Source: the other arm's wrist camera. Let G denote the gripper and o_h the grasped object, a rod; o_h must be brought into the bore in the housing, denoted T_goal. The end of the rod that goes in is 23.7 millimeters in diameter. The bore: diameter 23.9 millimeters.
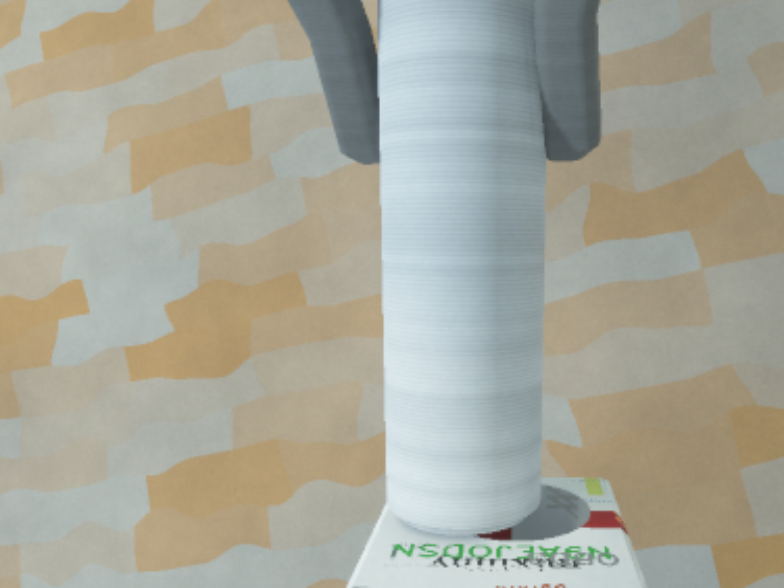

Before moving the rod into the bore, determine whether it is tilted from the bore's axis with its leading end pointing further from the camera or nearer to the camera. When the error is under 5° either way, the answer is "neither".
neither

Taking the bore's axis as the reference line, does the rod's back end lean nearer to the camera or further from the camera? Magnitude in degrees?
0°

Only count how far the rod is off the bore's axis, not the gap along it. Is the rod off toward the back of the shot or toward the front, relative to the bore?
Toward the front

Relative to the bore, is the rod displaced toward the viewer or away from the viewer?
Toward the viewer
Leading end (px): [464, 506]
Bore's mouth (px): [514, 508]
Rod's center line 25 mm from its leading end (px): [464, 347]
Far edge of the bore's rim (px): [512, 481]
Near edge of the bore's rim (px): [517, 541]
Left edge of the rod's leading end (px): [398, 506]
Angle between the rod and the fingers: 30°
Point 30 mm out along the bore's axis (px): [516, 320]
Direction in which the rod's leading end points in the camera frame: [-0.01, 0.99, 0.15]
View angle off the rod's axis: 68°
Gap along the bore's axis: 1.1 mm
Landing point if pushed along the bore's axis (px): [464, 513]
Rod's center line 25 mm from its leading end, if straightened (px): [464, 347]
